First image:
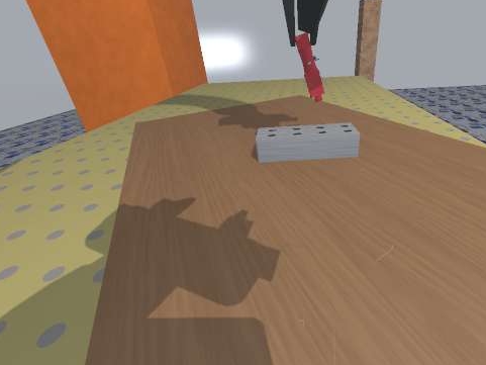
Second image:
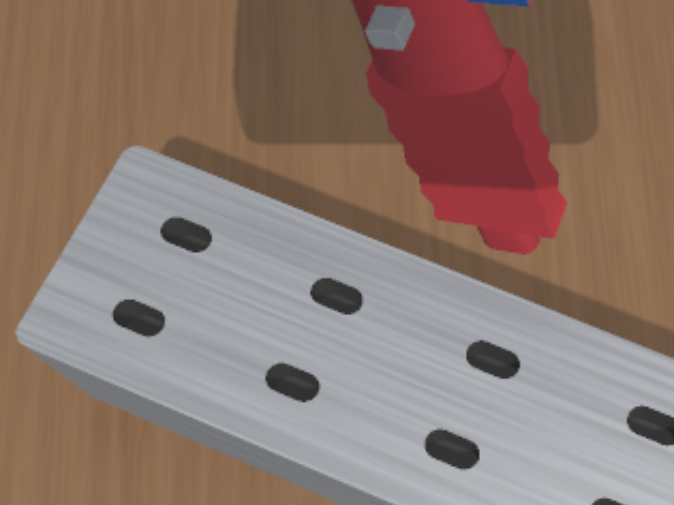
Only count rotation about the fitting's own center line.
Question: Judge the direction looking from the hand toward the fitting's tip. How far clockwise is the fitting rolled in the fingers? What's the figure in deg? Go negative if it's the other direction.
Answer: -5
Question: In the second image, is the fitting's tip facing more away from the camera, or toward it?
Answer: Away
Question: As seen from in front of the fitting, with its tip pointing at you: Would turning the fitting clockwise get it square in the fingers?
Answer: No
